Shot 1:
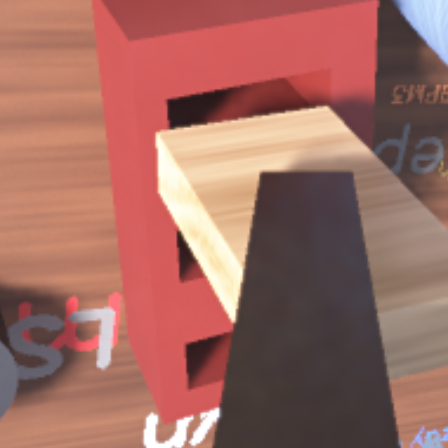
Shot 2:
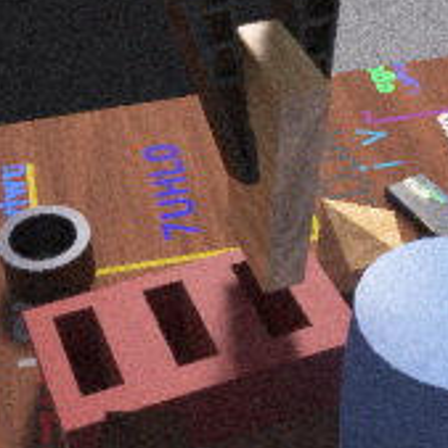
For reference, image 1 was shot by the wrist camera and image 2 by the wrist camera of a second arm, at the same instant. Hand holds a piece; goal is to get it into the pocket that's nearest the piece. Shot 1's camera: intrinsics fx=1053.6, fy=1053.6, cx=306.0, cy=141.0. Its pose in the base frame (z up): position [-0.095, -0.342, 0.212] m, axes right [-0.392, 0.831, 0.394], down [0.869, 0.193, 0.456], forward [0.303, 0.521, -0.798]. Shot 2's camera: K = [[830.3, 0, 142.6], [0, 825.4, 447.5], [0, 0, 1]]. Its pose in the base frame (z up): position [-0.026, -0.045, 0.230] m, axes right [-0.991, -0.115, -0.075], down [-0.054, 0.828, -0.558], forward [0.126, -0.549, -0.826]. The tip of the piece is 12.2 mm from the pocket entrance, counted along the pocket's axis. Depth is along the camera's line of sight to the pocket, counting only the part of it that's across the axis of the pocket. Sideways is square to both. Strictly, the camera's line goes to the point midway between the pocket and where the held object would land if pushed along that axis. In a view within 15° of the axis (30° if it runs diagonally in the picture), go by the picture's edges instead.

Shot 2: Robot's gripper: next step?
Roll the piece 3° anticlockwise, as seen from its rear end. Move the piece 2.8 mm to the right and 5.8 mm toward the viewer. Then guide it straight in.

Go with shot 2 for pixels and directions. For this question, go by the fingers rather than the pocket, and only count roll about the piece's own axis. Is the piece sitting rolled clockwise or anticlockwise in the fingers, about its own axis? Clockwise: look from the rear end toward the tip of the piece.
Clockwise
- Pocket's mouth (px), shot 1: (252,113)
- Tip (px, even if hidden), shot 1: (243,147)
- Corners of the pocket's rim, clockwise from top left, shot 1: (166,99), (331,68), (330,127), (170,160)
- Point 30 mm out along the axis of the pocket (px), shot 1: (310,185)
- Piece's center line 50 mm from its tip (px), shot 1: (350,288)
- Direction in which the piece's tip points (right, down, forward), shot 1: [-0.38, -0.43, 0.82]
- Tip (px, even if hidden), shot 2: (263,253)
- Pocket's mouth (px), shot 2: (269,294)
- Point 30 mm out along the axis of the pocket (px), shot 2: (274,222)
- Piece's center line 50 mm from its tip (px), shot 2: (276,110)
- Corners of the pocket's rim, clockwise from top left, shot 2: (229,265), (267,253), (313,325), (271,338)
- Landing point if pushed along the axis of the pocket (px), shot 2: (262,281)
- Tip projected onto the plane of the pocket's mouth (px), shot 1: (222,119)

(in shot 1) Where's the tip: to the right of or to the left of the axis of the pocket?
Left

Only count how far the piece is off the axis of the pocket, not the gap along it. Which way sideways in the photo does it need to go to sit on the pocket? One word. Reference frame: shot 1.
right
